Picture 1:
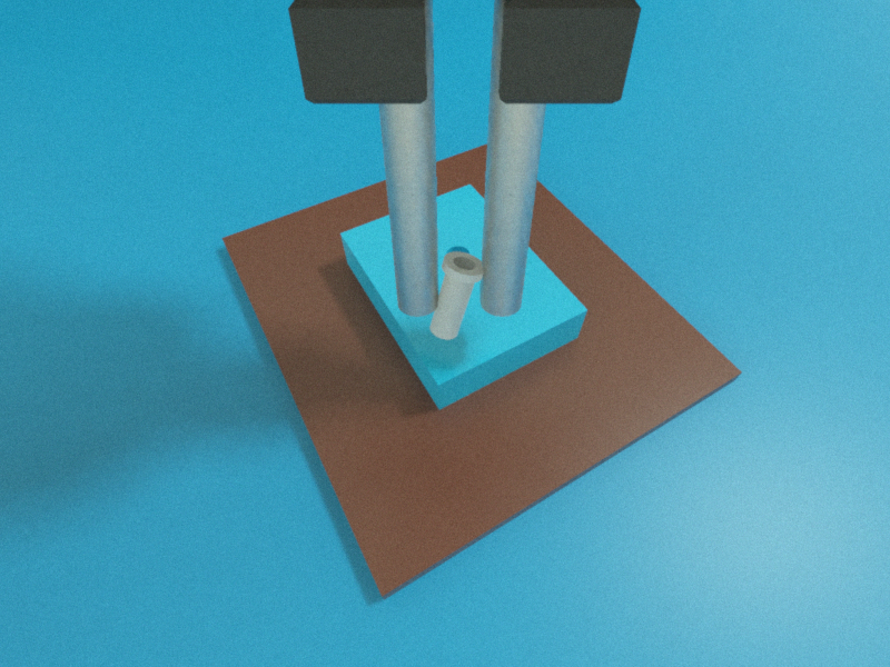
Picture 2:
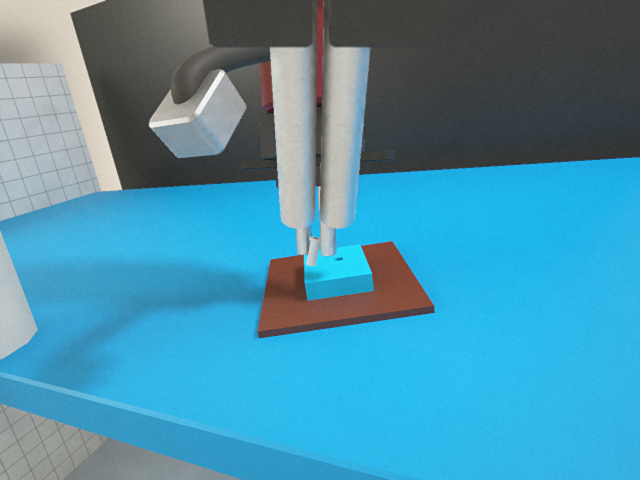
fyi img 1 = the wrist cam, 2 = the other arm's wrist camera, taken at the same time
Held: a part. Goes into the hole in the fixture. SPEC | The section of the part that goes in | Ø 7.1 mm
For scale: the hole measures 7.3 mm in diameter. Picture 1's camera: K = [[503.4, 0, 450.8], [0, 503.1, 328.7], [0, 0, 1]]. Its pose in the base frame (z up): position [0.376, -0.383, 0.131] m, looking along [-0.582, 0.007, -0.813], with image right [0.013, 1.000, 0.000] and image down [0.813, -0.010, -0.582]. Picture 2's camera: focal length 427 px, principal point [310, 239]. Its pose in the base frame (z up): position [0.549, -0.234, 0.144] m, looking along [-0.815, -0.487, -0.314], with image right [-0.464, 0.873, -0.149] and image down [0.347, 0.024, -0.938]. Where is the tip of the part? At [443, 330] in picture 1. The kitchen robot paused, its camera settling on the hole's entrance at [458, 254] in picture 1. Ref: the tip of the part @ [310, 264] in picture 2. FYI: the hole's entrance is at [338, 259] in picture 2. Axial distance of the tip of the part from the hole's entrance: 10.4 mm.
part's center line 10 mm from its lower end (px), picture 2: [313, 251]
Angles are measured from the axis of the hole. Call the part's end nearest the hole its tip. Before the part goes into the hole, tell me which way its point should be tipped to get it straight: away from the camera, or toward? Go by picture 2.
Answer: Away
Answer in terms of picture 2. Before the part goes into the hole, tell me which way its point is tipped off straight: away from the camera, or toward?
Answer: Toward
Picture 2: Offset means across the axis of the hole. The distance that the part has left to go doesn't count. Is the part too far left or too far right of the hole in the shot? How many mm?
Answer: Left, 21.3 mm
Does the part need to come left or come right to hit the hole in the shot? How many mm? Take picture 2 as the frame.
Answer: Right, 21.3 mm
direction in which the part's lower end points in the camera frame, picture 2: [-0.20, 0.96, 0.20]
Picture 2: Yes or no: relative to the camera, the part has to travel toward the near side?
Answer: No
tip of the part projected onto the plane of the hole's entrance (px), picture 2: [313, 277]
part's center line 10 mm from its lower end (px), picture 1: [453, 297]
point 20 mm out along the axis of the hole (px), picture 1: [458, 203]
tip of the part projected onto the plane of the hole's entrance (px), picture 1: [444, 352]
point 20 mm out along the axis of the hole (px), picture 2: [335, 235]
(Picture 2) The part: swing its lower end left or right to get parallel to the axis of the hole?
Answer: right
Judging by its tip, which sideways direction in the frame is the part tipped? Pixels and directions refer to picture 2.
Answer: Left
